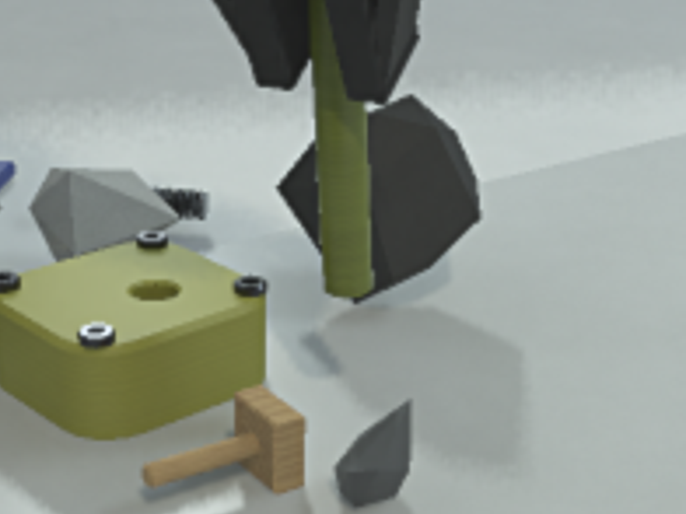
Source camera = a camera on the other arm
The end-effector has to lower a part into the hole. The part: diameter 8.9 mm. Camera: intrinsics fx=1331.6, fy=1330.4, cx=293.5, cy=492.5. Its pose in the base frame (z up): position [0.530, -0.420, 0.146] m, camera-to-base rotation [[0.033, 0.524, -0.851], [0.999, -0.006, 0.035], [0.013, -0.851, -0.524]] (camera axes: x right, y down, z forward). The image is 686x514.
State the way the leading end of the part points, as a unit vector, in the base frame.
[-0.06, 0.08, -0.99]

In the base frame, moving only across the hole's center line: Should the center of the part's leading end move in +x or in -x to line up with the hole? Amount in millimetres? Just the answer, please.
18.5 mm -x

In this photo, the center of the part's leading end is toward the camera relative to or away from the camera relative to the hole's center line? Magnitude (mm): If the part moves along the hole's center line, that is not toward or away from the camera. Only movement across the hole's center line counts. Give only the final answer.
18.5 mm toward

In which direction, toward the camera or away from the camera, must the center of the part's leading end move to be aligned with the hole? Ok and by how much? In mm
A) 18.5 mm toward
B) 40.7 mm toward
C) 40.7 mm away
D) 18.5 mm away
D

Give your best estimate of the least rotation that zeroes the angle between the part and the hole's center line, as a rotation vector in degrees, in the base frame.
[-5, -4, 0]

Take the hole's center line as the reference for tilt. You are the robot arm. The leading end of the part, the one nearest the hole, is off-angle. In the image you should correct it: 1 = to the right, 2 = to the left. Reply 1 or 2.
2

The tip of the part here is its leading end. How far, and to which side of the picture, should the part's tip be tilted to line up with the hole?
4° to the left

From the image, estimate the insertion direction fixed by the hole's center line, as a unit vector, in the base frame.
[0.00, 0.00, -1.00]

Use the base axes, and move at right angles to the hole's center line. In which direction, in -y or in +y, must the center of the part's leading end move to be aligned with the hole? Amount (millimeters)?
36.6 mm -y

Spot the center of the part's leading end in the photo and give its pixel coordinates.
(347,286)

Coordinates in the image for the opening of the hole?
(154,289)

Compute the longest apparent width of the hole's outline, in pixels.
48

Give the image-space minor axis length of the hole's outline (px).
19

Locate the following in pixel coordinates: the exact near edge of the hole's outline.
(153,299)

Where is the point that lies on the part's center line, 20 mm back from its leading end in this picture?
(343,183)

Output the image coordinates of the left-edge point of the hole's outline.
(130,289)

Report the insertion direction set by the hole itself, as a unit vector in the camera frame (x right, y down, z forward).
[-0.01, 0.85, 0.52]

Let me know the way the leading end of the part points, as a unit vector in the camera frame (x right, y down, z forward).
[0.06, 0.81, 0.58]

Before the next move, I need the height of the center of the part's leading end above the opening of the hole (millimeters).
8.4

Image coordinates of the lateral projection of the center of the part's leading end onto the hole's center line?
(152,249)

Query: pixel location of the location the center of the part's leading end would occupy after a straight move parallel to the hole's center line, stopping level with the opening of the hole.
(346,328)
